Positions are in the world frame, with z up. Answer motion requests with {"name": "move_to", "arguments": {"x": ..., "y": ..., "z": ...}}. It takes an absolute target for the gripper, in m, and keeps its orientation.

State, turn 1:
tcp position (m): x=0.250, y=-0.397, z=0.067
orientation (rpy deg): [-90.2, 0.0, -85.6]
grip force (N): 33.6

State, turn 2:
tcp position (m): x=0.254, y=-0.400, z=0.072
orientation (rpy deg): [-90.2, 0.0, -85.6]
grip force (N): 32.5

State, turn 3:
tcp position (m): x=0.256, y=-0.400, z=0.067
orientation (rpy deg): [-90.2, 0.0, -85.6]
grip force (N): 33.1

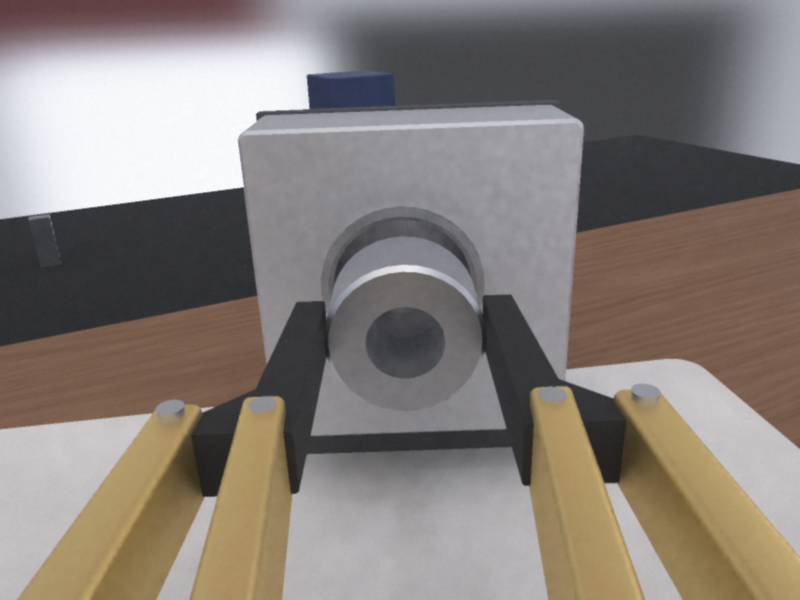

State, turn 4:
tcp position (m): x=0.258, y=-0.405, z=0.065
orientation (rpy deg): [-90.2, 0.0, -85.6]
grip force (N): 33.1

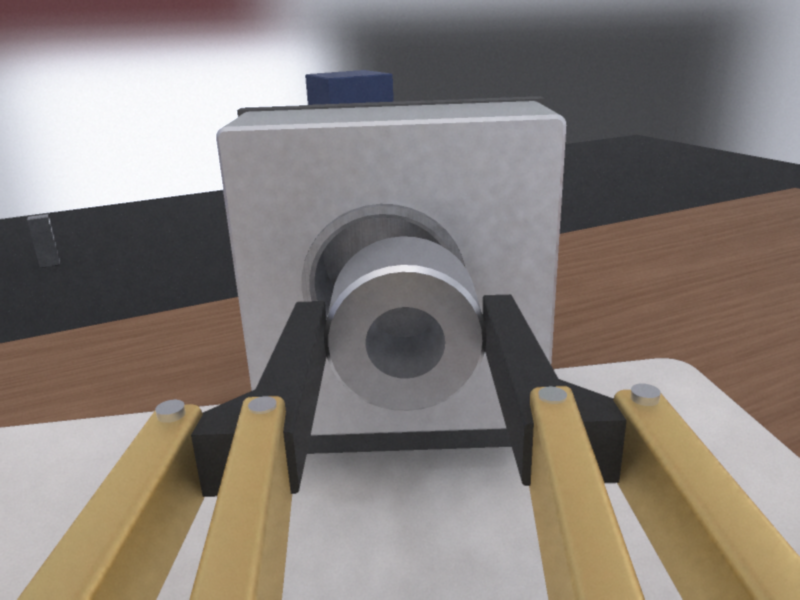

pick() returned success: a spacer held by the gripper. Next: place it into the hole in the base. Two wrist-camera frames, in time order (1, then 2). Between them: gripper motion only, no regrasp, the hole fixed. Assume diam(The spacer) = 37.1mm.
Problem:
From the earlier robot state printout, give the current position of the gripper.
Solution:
x=0.258, y=-0.405, z=0.065

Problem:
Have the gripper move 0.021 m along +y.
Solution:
{"name": "move_to", "arguments": {"x": 0.258, "y": -0.384, "z": 0.065}}
